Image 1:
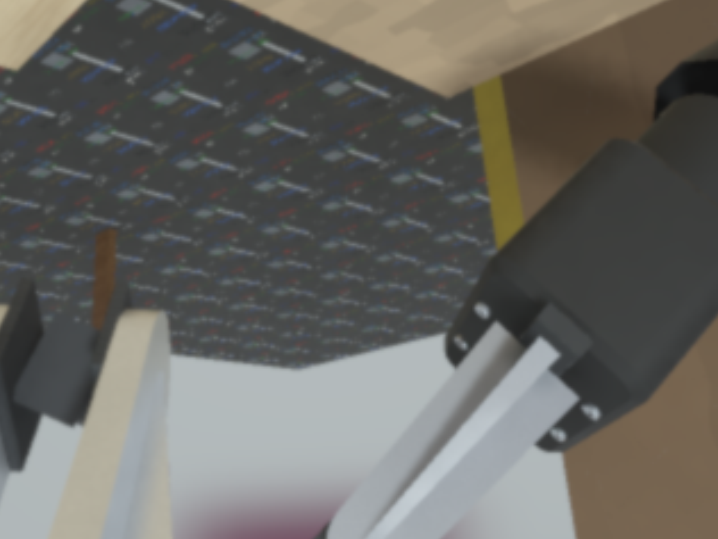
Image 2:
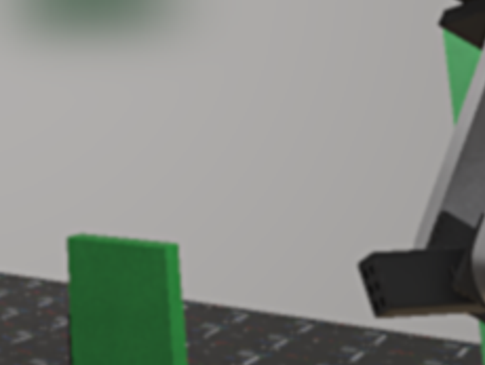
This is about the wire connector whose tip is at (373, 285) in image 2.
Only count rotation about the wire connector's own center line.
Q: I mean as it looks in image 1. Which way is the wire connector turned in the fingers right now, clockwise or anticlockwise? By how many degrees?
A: Clockwise, 21 deg
